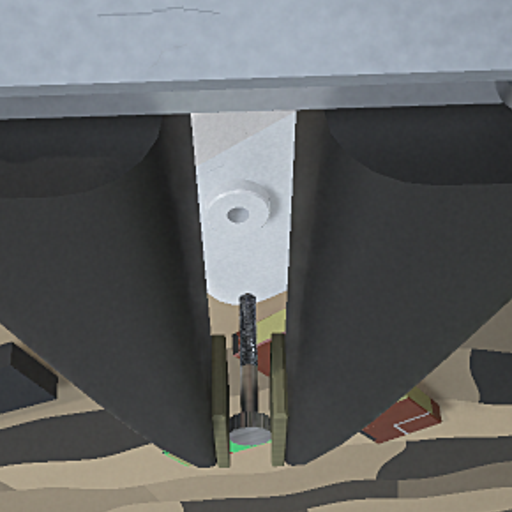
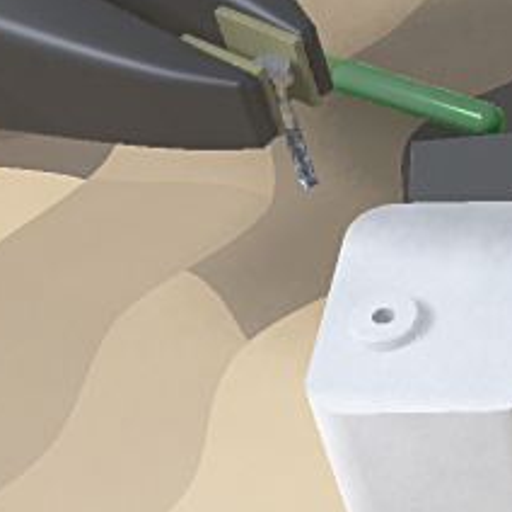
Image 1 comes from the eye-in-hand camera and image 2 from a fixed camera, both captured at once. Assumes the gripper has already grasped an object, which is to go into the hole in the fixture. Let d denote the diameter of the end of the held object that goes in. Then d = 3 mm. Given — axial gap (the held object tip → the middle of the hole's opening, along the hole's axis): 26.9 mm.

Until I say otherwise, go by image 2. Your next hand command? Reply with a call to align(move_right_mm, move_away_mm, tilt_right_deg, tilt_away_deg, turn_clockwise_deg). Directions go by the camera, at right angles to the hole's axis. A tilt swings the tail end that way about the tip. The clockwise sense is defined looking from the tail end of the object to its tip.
align(5.9, -8.0, 2, 2, 0)
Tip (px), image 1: [247, 297]
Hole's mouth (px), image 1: [238, 215]
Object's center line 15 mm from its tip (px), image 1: [248, 374]
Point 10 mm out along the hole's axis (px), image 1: [241, 255]
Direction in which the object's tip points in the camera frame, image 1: [-0.01, -0.92, 0.40]
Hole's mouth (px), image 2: [383, 315]
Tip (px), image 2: [310, 184]
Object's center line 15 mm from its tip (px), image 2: [287, 118]
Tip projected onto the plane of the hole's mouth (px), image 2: [344, 296]
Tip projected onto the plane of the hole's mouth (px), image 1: [237, 177]
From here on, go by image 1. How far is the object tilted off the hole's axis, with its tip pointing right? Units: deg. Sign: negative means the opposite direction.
3
